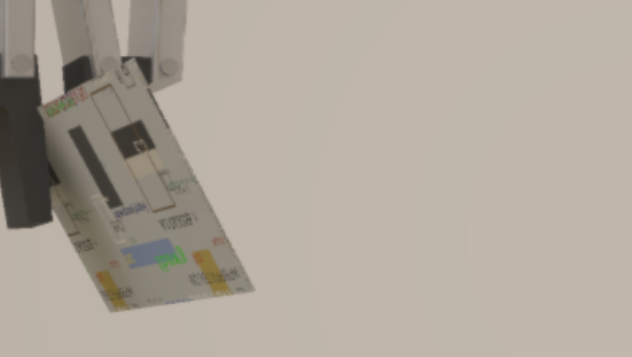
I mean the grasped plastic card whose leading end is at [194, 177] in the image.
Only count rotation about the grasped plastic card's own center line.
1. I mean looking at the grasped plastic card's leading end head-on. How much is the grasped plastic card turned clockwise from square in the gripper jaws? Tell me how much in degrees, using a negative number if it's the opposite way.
-24
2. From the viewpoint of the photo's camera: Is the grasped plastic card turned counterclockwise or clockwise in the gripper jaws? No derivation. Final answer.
counterclockwise
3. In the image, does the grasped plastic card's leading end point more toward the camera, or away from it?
toward
